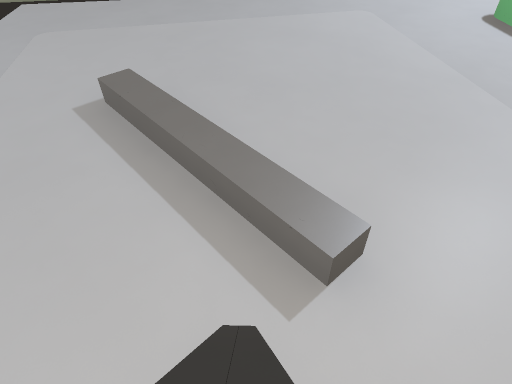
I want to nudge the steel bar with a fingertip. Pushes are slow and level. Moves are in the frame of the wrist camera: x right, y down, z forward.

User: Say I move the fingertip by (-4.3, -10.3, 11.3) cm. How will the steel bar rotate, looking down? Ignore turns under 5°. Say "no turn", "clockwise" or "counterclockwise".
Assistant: no turn

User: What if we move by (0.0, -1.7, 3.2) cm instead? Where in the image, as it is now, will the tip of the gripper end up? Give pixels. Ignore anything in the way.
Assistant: (242, 267)
